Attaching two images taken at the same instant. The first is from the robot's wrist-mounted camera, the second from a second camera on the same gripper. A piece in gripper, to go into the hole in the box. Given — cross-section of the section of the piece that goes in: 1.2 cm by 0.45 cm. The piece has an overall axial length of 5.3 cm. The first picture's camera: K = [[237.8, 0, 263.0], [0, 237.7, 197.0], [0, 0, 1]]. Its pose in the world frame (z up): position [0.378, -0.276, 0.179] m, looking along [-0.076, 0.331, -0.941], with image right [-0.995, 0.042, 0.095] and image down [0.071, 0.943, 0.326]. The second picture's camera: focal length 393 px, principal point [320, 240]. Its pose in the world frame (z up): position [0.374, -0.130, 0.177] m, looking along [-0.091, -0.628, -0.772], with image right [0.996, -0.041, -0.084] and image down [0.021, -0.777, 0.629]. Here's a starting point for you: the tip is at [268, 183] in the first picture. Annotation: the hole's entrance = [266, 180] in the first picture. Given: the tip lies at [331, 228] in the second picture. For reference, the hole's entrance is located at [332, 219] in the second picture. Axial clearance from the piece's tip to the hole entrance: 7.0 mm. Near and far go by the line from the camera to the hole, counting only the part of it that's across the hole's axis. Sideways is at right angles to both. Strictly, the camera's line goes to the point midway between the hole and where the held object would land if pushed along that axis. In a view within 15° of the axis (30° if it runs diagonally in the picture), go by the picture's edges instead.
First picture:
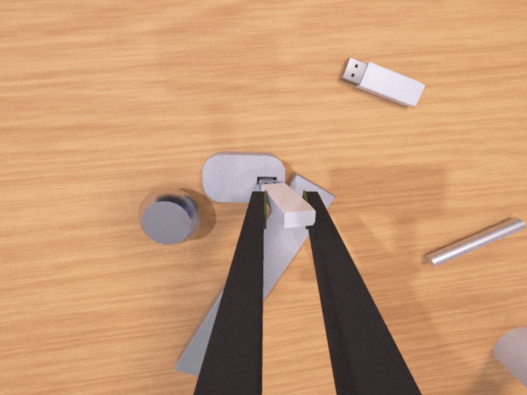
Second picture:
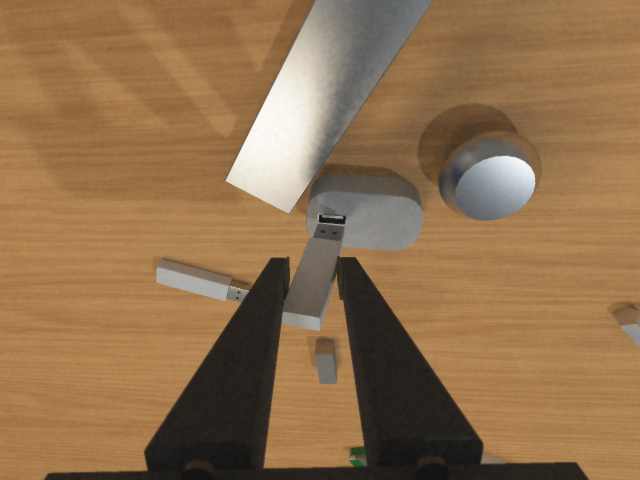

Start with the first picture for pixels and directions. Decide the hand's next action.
Swing the piece's tail end 7° left and 3° closer to the camera, pivoting on its tip. Turn it 2° clockwise, as seen from its tail end. Then push it straight in.
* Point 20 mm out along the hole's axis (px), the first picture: [270, 190]
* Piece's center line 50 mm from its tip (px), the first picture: [297, 216]
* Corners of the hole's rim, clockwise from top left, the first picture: [257, 177], [276, 177], [276, 184], [257, 184]
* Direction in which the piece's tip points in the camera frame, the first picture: [-0.23, -0.32, 0.92]
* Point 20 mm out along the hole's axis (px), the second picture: [329, 247]
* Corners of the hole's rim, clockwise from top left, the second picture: [318, 214], [346, 216], [345, 224], [318, 222]
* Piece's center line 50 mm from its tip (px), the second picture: [302, 314]
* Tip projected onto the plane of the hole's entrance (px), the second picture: [332, 219]
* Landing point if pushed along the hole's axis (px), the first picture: [266, 180]
